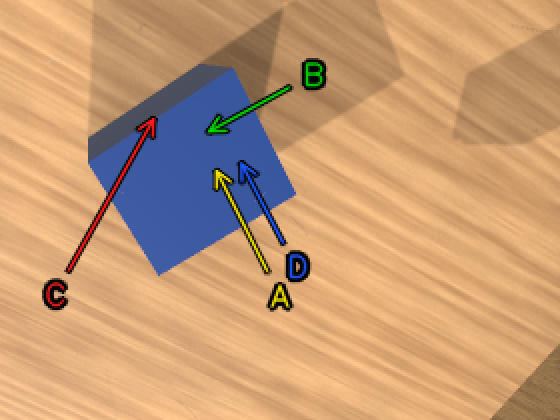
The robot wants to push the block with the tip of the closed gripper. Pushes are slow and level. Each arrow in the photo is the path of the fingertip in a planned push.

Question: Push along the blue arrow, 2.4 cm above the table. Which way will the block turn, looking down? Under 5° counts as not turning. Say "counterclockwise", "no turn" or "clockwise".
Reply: counterclockwise
